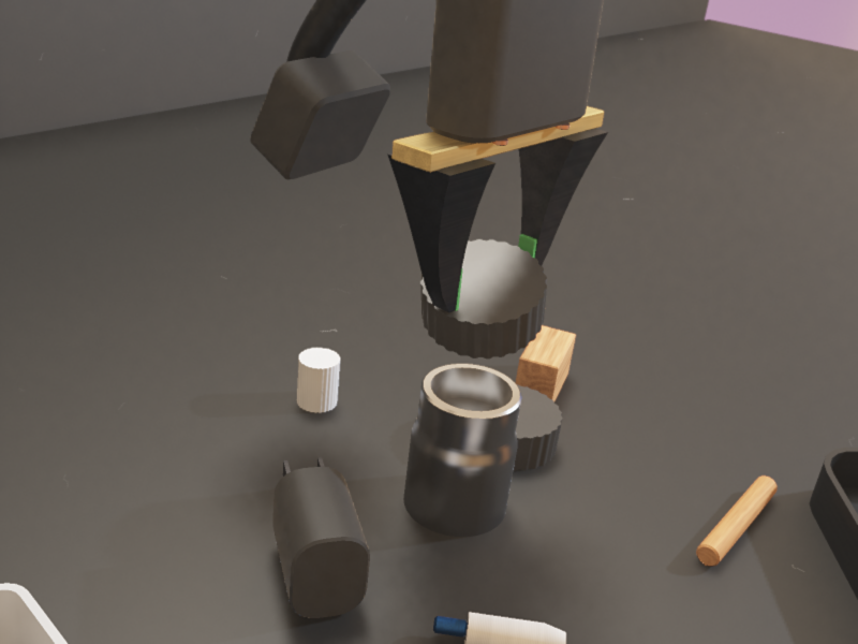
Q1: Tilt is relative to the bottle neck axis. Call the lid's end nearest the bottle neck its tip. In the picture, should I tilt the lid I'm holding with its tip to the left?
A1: Yes

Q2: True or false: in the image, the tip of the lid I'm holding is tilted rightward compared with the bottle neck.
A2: True

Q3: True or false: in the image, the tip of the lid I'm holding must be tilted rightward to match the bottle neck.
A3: False

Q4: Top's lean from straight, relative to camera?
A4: 18° toward the camera.

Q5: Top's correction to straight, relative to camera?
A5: 18° away from the camera.

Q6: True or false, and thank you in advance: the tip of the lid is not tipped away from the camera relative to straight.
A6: False
